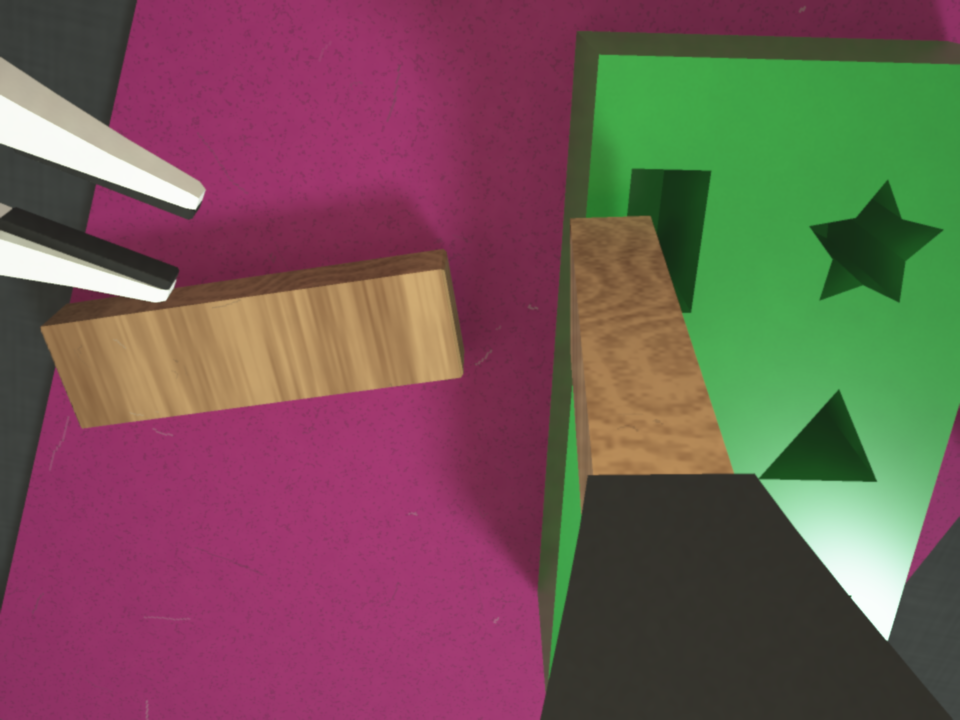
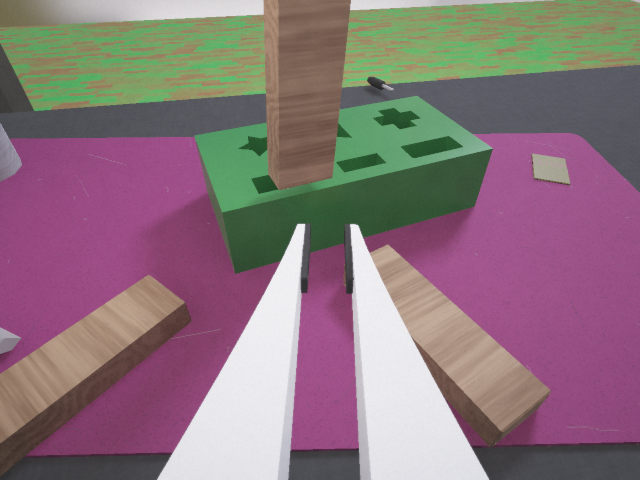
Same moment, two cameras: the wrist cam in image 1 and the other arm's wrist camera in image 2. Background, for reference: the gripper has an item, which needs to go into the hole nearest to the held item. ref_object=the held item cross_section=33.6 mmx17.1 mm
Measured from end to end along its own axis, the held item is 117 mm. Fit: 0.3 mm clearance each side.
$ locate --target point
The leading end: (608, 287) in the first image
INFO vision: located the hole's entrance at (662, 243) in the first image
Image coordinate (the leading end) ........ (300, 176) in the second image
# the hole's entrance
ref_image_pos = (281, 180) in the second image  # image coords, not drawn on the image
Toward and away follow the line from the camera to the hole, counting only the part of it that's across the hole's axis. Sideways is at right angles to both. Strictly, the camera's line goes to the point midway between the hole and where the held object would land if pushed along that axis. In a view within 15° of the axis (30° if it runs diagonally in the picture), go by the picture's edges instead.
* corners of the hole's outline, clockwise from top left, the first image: (631, 168), (711, 170), (691, 313), (617, 311)
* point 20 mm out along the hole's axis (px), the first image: (680, 274)
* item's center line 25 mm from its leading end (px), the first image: (617, 338)
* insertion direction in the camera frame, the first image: [0.01, -0.44, 0.90]
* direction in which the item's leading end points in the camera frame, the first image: [0.06, -0.49, 0.87]
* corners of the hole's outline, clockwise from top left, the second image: (251, 178), (302, 167), (312, 181), (258, 194)
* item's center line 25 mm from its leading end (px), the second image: (301, 138)
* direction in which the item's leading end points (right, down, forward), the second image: [-0.07, 0.72, 0.69]
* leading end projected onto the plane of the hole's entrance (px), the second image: (300, 188)
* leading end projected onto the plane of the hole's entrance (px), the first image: (604, 274)

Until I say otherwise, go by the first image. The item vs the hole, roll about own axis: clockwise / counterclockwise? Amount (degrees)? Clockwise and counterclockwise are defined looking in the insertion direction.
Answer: counterclockwise, 4.5°

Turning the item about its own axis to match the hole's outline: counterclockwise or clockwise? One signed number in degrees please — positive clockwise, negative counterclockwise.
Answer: 4.5

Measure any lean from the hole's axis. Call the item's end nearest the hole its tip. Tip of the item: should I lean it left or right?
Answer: Left.

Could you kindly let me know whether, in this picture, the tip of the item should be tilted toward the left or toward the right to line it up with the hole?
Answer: The tip should be tilted toward the left.

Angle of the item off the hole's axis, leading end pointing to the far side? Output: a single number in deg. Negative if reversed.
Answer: -1.4

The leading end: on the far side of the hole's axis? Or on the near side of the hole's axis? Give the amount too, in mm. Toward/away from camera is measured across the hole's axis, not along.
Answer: far side, 0.9 mm

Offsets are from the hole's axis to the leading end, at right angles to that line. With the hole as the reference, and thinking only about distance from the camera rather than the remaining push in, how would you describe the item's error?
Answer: Further from the camera than the target

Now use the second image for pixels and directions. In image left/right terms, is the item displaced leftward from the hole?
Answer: No
